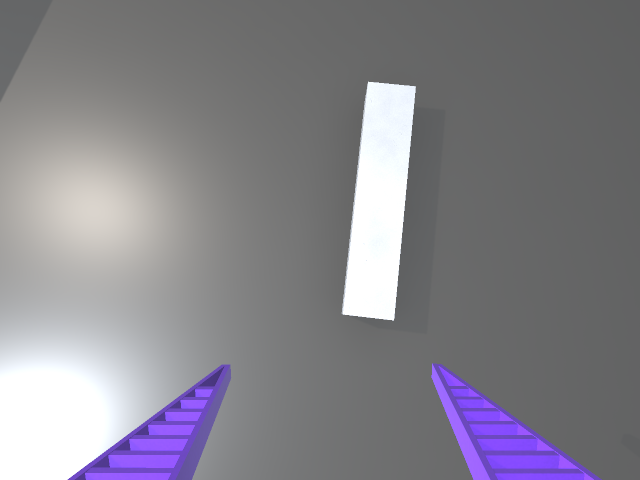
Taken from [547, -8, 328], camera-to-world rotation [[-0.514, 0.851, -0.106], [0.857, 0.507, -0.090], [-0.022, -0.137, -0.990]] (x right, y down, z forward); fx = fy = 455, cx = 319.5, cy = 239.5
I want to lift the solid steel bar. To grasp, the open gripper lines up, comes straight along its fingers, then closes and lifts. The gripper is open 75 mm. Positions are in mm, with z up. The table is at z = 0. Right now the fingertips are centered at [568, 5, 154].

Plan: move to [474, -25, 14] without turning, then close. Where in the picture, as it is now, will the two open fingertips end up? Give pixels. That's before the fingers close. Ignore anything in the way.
[309, 200] and [416, 199]

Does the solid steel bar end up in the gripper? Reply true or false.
true

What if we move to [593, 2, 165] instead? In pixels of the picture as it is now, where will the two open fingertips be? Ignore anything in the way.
[179, 434] and [396, 434]

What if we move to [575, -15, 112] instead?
[207, 347] and [368, 347]

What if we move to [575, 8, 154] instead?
[227, 390] and [430, 390]

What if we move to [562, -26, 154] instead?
[173, 313] and [369, 312]
